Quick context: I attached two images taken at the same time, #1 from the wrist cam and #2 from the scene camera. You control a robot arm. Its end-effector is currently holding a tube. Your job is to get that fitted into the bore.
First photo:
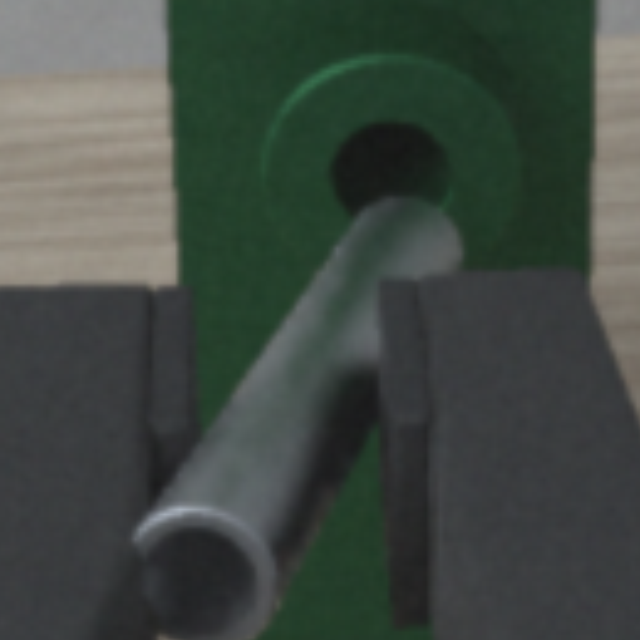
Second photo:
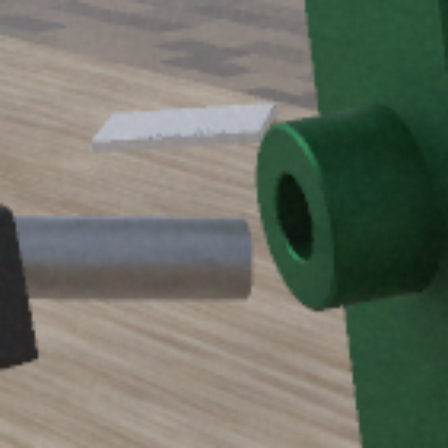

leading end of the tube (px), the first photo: (404, 252)
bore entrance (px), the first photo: (391, 177)
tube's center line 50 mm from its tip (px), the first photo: (221, 547)
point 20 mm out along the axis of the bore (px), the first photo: (389, 312)
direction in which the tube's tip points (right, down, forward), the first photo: [0.20, -0.23, 0.95]
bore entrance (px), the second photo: (293, 217)
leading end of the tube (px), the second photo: (243, 259)
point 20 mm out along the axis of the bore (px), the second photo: (97, 255)
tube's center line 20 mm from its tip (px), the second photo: (34, 257)
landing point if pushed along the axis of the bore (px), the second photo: (301, 247)
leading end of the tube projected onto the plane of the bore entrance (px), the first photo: (405, 214)
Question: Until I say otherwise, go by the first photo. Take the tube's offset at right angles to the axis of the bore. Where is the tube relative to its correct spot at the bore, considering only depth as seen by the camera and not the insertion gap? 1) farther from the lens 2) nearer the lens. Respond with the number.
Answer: 1
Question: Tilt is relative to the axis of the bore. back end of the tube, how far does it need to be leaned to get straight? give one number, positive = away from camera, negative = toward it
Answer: +9°
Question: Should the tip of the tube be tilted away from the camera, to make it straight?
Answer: No
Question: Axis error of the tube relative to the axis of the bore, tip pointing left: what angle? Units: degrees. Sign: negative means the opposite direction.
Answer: -10
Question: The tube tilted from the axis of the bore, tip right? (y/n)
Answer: yes
